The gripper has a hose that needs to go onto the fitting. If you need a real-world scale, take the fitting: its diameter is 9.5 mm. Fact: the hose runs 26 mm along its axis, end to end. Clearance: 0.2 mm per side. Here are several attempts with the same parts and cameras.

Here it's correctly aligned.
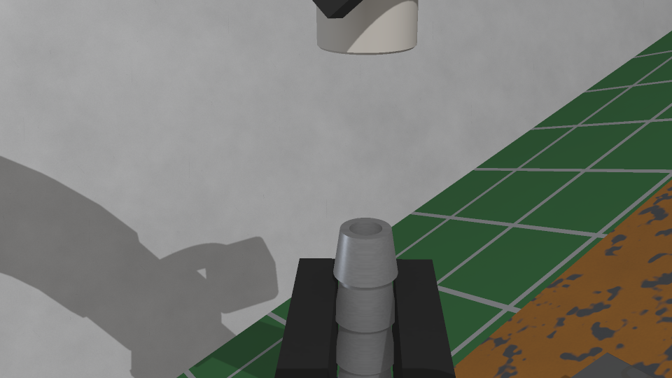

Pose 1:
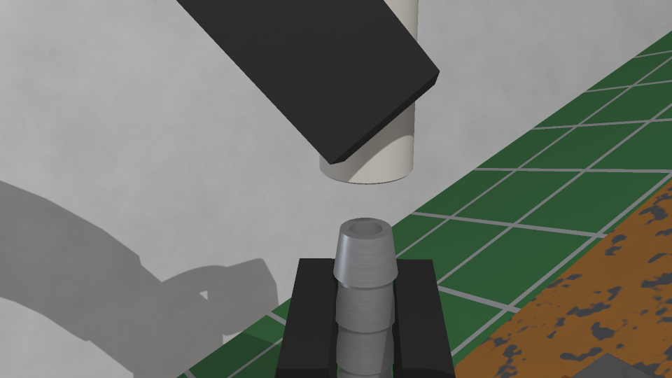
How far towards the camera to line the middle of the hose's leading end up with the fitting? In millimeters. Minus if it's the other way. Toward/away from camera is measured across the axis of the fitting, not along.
0
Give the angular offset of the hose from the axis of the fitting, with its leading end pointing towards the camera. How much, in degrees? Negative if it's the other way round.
-0.2
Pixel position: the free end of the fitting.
[365, 228]

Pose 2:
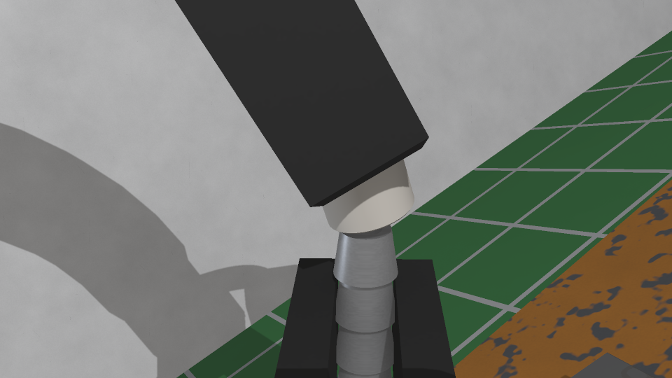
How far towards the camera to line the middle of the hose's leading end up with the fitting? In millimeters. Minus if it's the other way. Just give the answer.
1
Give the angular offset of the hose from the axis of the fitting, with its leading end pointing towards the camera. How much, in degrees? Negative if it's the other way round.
-3.8
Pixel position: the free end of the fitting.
[365, 228]

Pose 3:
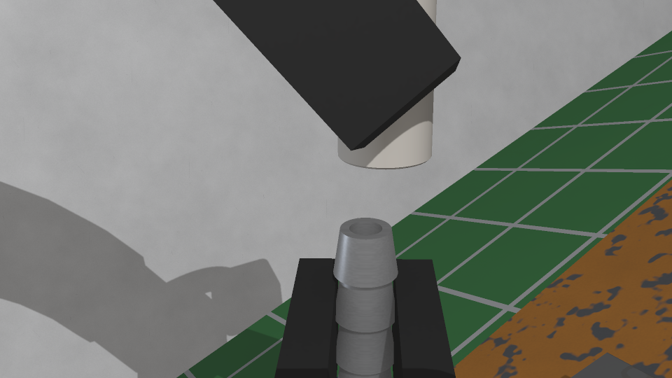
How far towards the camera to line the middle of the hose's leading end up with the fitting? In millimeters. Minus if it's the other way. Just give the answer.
1
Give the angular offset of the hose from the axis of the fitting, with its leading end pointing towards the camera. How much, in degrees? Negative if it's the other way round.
2.5
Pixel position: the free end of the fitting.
[365, 228]

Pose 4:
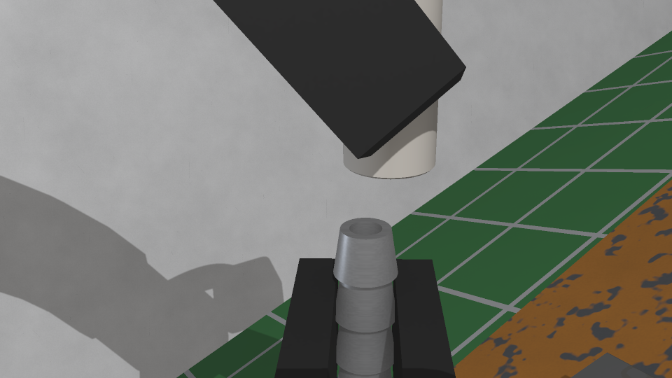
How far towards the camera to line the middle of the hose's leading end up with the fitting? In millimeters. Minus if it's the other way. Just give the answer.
2
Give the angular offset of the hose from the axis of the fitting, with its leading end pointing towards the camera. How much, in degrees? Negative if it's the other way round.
0.0
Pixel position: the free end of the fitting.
[365, 228]
